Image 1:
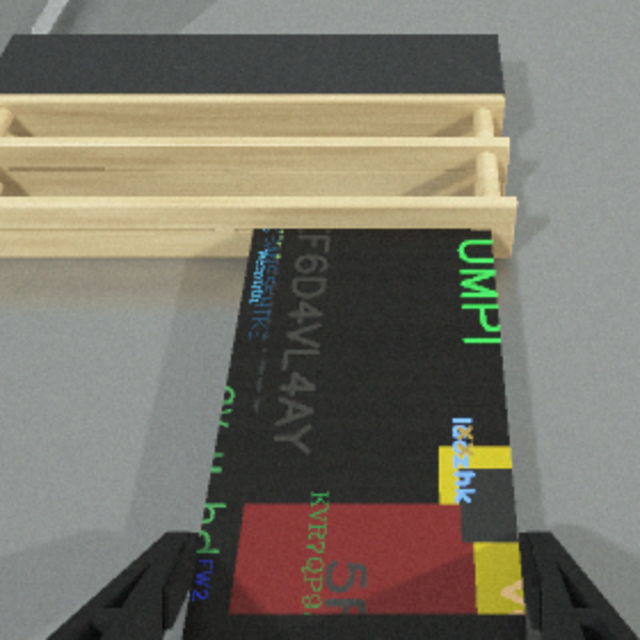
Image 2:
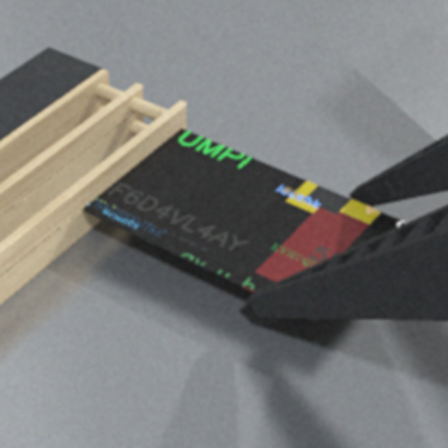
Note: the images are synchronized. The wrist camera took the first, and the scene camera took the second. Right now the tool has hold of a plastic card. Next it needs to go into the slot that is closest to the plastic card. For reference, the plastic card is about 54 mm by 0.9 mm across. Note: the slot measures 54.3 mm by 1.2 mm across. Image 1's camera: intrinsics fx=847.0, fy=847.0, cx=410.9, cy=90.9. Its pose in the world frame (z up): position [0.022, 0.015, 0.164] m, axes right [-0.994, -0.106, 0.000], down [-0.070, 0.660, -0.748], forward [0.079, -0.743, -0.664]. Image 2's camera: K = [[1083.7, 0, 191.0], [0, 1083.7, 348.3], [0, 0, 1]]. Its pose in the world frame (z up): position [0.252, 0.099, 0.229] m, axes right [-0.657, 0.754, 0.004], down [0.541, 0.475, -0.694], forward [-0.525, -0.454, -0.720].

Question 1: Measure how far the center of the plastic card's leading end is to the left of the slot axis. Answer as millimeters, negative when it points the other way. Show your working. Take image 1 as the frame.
Tip at (372,230), slot at (352,230)
Gap along the axis ≈ 1.4 mm
Pushed straight in, it lands at (372,225)
Its miss has a component of 19.7 px to the right
Scale that way ≈ 4.36 px/mm
Offset = 19.7 / 4.36 = 4.5 mm
Answer: -4.5
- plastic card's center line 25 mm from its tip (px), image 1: (368,326)
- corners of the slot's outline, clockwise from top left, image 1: (238,228), (465,229), (465,232), (239,232)
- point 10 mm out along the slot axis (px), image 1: (350,266)
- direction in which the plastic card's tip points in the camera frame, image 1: [0.00, -0.67, 0.74]
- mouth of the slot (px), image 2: (122,177)
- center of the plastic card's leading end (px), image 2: (133,167)
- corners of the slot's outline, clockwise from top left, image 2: (71,217), (168,138), (168,141), (71,220)
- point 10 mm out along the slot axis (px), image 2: (146,188)
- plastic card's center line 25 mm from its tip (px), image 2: (196,195)
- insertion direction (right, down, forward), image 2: [-0.82, -0.42, 0.40]
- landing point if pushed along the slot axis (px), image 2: (130,166)

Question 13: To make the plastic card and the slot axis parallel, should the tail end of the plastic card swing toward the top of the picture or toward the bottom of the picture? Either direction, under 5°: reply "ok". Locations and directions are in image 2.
ok
